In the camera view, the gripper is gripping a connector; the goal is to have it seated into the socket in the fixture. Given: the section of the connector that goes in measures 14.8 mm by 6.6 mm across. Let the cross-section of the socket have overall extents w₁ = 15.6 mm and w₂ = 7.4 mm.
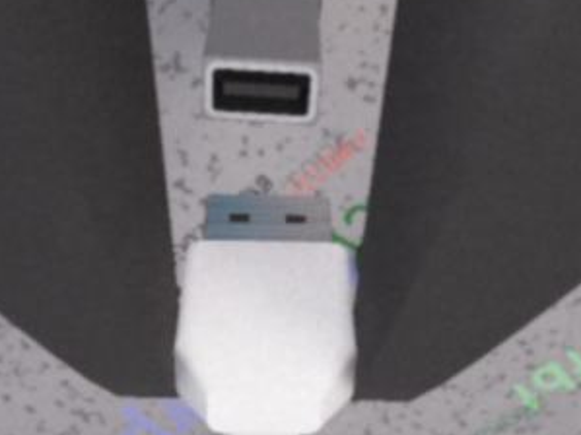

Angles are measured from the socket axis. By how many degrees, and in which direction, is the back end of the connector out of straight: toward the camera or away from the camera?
2°, away from the camera
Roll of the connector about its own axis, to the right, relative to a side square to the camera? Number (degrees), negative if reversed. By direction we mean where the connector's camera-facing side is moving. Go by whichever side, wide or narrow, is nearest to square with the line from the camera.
0
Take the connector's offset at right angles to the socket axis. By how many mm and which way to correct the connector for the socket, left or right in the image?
2 mm left
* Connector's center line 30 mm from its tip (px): (265, 376)
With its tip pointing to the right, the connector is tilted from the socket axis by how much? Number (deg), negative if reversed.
-1
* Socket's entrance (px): (261, 92)
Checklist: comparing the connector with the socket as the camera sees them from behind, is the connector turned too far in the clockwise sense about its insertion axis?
No
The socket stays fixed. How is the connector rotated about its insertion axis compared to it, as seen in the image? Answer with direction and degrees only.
counterclockwise 2 degrees
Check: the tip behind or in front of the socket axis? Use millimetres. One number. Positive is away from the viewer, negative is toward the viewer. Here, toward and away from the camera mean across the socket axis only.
-3
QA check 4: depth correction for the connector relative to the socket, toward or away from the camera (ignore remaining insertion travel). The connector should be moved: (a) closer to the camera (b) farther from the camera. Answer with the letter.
b
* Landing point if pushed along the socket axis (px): (273, 74)
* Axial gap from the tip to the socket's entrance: 45 mm
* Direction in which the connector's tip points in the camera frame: [-0.01, -0.62, 0.78]
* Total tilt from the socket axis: 2°
